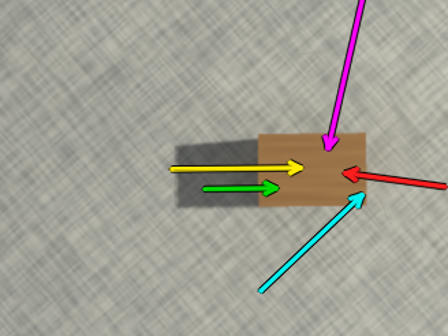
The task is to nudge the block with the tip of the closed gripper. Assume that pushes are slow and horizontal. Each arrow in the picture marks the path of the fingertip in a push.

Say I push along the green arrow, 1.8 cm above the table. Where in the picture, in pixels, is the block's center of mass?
(310, 168)

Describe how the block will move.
It slides, and turns counterclockwise by about 25° (seen from above).
